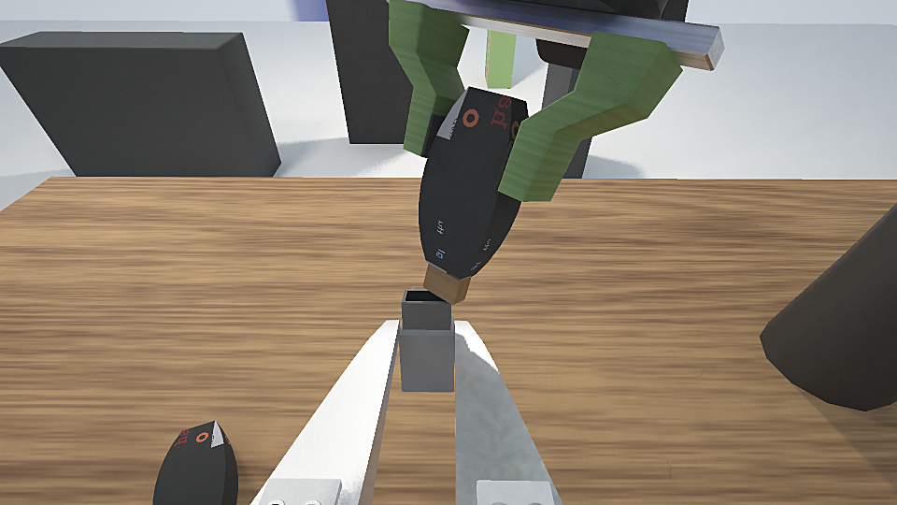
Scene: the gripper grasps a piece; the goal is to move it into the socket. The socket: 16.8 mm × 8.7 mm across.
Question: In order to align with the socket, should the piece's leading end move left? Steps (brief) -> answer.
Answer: Tip at (443, 293), socket at (427, 295)
Gap along the axis ≈ 2.0 mm
Pushed straight in, it lands at (443, 298)
Its miss has a component of 16.3 px right
Scale that way ≈ 2.49 px/mm
Offset = 16.3 / 2.49 = 6.5 mm
Answer: Yes
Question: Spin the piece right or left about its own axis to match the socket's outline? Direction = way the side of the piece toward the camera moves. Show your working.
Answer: Across its tip, its midline runs from (429, 285) to (458, 302)
Matched to the socket, that would run from (424, 289) to (461, 297)
So it's rolled about 38° left
Answer: Right
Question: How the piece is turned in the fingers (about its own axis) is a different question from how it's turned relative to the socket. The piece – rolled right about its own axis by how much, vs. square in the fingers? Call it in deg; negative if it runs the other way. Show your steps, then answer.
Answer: Across its tip, its midline runs from (429, 285) to (458, 302)
Square in the fingers, that would run from (429, 285) to (457, 302)
So it's rolled about 2° right
Answer: 2
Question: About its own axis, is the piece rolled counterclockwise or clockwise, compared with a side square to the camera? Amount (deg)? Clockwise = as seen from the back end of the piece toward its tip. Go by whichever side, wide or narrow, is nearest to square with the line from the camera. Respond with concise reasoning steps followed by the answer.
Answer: Across its tip, its midline runs from (429, 285) to (458, 302)
Square to the camera, that would run from (425, 288) to (461, 298)
So it's rolled about 32° clockwise
Answer: 32° clockwise
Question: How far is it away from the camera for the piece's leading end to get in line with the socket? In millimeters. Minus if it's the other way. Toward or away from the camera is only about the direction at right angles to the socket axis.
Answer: 2.2
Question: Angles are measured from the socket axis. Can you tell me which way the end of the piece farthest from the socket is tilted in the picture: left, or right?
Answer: Right
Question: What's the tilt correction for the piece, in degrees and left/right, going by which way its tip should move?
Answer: 14° right
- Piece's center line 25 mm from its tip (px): (459, 236)
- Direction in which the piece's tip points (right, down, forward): [-0.24, 0.89, 0.38]
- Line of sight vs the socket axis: 62°
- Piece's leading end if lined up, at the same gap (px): (426, 291)
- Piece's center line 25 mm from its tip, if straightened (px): (443, 234)
